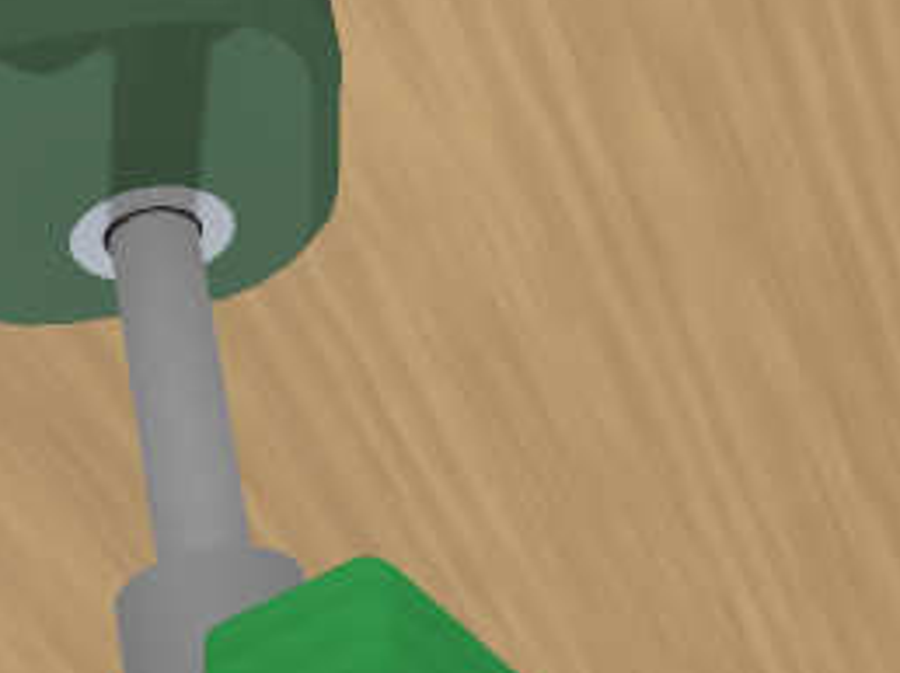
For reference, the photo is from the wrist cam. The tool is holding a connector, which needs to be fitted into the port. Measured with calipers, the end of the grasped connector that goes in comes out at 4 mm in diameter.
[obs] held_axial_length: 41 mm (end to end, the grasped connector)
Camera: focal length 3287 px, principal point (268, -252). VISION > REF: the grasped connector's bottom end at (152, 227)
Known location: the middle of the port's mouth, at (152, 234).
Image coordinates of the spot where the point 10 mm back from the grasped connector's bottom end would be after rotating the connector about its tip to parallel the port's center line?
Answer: (182, 422)
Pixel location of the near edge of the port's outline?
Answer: (148, 206)
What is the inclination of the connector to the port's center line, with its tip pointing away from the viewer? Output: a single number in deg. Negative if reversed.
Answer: 0
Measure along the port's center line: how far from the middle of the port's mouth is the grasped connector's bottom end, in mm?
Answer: 0.2 mm
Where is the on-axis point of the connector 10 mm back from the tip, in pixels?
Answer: (183, 423)
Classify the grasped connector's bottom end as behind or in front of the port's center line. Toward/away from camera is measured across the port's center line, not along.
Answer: in front
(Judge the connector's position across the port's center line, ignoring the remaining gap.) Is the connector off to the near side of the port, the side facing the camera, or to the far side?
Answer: near
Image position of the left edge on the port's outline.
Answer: (102, 242)
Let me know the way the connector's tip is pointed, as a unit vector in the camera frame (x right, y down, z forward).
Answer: [-0.16, -0.74, 0.65]
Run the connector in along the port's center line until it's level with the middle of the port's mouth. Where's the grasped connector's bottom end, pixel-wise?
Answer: (152, 224)
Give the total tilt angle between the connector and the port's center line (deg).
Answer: 0 degrees
